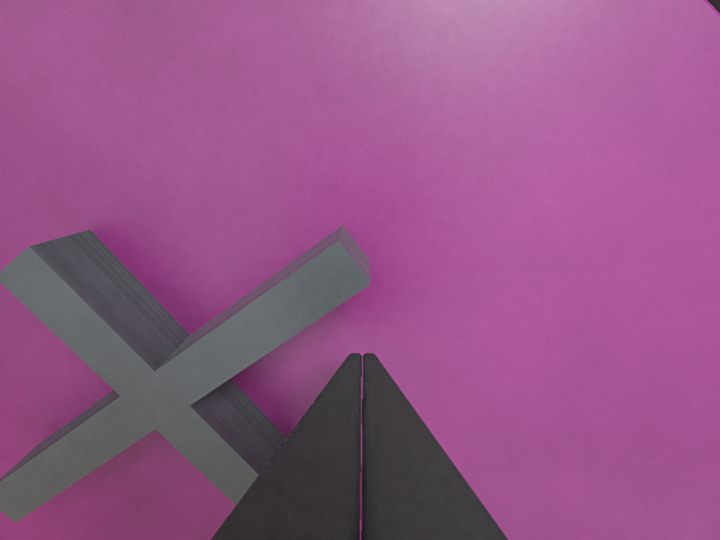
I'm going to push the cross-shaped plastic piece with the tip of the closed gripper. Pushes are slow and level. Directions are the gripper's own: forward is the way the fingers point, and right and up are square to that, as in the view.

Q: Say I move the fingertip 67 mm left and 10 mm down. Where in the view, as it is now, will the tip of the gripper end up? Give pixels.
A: (154, 387)

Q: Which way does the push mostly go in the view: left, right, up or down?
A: left

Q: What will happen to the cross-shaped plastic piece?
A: It slides along with almost no turn.

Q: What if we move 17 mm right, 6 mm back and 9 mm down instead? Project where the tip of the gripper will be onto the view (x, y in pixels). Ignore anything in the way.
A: (417, 399)

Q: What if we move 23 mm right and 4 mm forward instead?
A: (432, 354)
